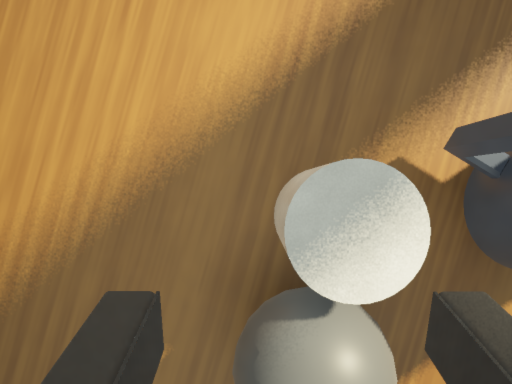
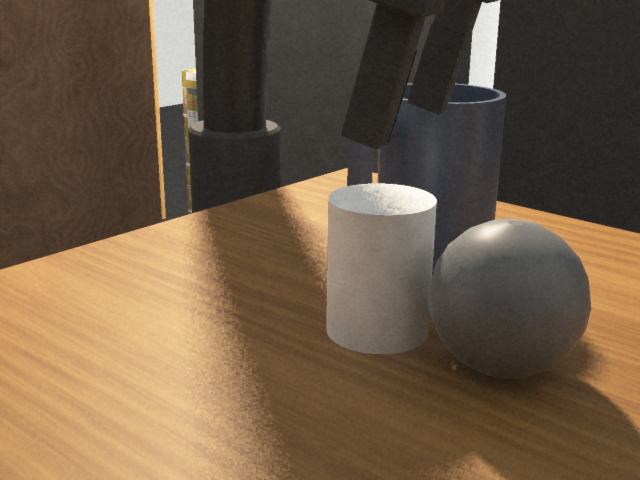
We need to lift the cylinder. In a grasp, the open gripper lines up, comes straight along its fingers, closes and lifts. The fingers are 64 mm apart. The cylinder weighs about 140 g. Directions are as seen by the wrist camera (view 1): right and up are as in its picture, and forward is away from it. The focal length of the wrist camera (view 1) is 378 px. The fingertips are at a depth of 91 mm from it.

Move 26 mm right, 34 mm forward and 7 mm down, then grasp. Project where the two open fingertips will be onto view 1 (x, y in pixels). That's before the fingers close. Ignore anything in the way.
(266, 306) and (460, 306)

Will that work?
No
